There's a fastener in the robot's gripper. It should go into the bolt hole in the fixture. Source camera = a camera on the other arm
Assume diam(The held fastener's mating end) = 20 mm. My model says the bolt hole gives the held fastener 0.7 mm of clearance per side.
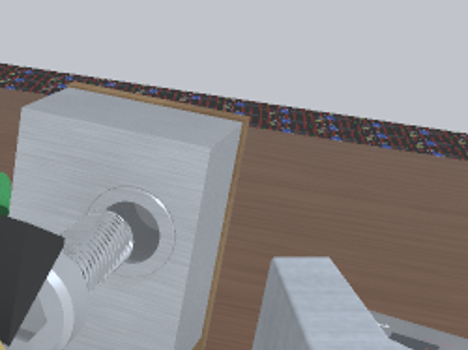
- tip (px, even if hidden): (105, 238)
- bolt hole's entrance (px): (128, 232)
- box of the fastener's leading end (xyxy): [79, 211, 132, 264]
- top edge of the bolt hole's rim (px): (129, 201)
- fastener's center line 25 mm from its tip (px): (77, 261)
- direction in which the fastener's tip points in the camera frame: [0.46, -0.25, 0.85]
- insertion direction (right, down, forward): [0.46, -0.25, 0.85]
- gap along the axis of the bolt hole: 10.5 mm
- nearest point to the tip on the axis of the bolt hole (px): (117, 241)
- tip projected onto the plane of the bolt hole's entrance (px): (116, 229)

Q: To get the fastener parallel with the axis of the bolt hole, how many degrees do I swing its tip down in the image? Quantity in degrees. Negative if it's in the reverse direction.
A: 0

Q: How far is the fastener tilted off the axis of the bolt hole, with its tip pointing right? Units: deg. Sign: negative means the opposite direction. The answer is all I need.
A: 0

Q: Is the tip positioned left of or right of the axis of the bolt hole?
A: left
